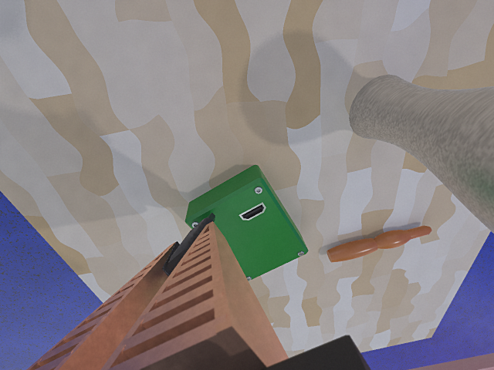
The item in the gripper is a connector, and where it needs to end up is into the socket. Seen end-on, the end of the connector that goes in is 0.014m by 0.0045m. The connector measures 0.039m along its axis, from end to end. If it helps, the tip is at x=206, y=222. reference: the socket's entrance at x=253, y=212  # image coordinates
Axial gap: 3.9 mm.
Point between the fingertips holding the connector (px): x=197, y=241
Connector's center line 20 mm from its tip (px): x=195, y=239
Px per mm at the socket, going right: 1.6
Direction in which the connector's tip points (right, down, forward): [0.08, -0.25, 0.97]
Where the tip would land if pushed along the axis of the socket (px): x=206, y=218
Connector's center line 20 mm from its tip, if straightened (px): x=204, y=248
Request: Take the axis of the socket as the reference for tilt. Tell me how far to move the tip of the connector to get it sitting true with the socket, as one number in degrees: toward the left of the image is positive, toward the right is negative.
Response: 10.6°
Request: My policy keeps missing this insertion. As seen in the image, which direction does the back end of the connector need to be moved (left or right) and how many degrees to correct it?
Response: Right, 10.6 degrees
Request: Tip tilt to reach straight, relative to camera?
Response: 16.2° toward the camera.
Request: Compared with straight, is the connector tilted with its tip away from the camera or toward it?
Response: It's tilted with its tip away from the camera.
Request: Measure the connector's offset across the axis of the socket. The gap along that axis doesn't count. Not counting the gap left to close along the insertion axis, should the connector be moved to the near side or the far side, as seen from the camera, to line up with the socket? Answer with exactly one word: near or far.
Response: near
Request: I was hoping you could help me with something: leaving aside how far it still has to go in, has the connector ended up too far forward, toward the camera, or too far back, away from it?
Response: back
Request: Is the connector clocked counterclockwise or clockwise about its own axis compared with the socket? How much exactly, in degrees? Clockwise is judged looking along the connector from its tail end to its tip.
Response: Counterclockwise, 12.1°
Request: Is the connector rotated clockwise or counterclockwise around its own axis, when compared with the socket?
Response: Counterclockwise
